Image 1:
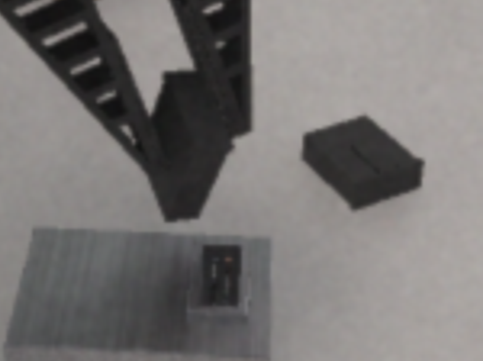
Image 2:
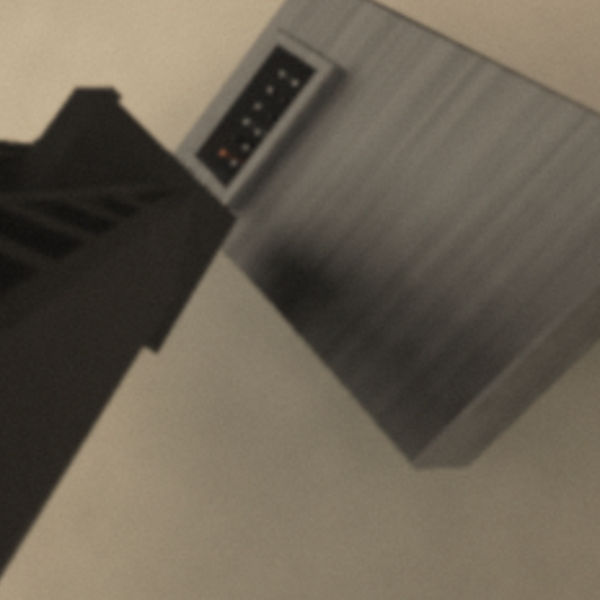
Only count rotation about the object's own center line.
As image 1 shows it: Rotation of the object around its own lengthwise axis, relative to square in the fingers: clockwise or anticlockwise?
clockwise
